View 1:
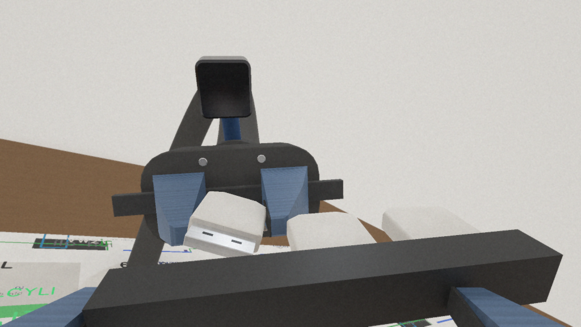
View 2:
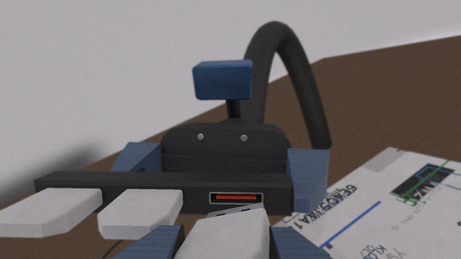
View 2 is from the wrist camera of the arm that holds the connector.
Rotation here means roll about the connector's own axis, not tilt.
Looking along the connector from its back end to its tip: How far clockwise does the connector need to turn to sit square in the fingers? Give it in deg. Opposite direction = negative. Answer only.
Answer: 18
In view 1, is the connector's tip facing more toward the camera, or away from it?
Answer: Toward
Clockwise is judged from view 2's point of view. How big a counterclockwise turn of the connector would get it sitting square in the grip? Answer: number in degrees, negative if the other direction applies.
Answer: -18
